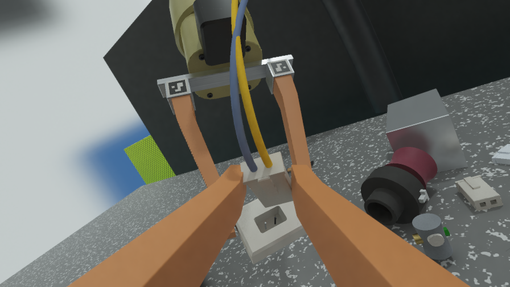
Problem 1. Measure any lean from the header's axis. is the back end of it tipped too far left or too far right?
left

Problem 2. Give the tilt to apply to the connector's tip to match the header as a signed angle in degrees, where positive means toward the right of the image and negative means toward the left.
-16°

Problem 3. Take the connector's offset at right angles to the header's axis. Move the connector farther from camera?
No

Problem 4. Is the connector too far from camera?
Yes

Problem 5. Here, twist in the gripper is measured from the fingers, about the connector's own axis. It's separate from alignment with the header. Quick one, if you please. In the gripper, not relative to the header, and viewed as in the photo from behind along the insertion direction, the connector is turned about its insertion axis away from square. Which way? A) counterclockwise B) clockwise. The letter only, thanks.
A

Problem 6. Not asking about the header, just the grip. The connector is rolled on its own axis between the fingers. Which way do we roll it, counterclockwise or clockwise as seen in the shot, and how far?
Clockwise, 9°

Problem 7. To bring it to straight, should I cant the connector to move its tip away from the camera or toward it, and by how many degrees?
Tip toward the camera, 2°

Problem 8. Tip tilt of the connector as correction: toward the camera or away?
As correction, the tip should be tilted 2° toward the camera.

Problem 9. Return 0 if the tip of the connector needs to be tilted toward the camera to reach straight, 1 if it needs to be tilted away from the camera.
0

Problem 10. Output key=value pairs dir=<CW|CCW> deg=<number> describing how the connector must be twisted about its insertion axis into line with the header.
dir=CCW deg=21

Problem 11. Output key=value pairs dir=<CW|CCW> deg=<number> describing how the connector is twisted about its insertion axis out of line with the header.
dir=CW deg=21

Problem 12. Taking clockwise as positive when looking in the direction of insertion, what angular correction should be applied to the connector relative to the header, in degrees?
-21°

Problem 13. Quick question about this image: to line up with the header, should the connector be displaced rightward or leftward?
It should be displaced leftward.

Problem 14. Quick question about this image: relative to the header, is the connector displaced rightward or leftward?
It's displaced rightward.
